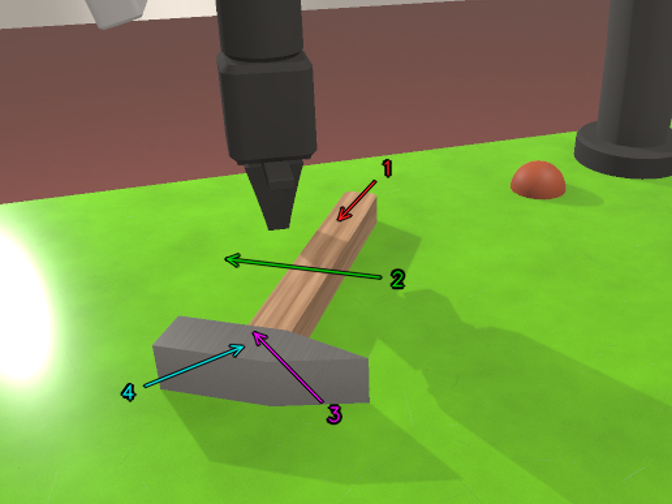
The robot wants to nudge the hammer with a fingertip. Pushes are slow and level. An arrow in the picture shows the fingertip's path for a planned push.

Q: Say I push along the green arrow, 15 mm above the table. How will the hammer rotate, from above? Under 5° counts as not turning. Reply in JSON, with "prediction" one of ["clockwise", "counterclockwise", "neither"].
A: {"prediction": "counterclockwise"}
